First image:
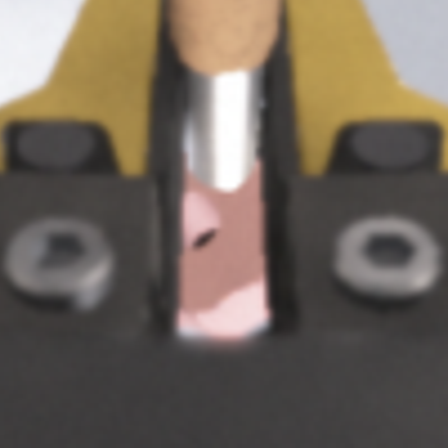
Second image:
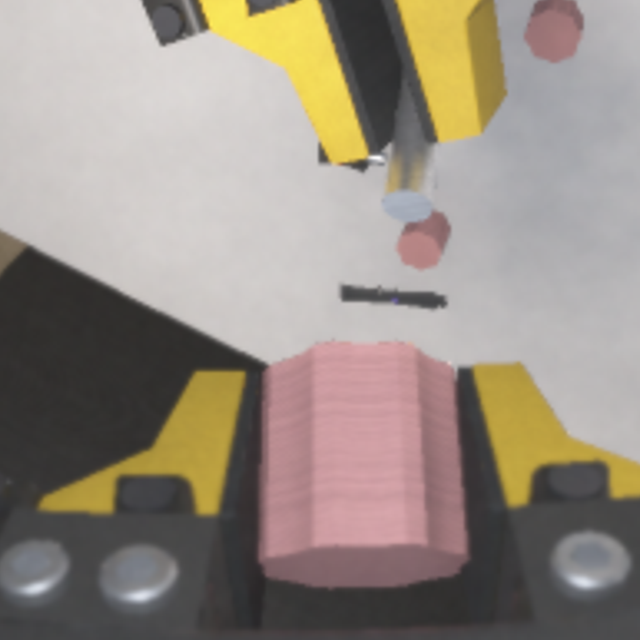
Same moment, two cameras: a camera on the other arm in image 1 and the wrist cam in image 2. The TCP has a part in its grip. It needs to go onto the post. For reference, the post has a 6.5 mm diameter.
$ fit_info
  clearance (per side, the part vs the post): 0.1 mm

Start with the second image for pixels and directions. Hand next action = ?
Swing the part's tail end 10° left, pivoting on its leading end. Move the part 2 mm right and 3 mm to the near side. Then push it straight on.
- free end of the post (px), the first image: (221, 157)
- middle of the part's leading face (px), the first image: (190, 221)
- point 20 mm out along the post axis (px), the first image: (220, 220)
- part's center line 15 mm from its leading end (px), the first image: (211, 248)
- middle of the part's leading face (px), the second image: (358, 383)
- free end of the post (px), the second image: (407, 206)
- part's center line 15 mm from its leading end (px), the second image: (362, 511)
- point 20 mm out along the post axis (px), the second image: (386, 347)
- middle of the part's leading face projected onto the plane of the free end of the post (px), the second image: (386, 215)
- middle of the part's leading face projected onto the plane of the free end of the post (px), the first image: (185, 146)
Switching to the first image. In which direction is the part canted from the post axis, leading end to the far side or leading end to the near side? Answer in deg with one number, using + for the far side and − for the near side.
-4
